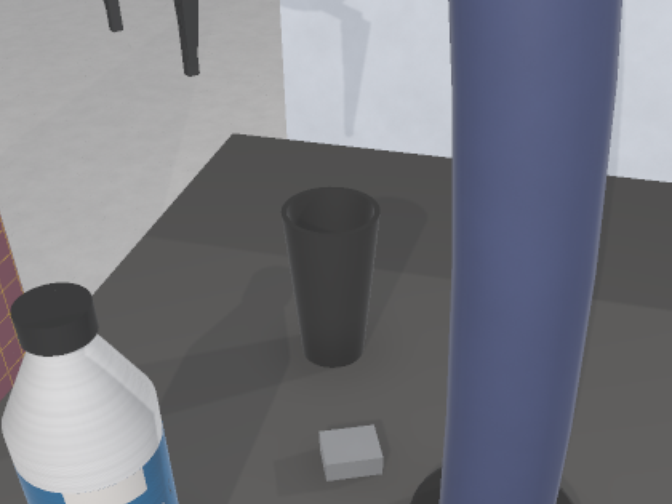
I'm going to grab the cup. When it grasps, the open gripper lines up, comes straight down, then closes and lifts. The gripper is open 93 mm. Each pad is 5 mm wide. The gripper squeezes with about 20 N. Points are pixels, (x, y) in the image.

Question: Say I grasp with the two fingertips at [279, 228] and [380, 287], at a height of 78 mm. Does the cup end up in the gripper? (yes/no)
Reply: yes
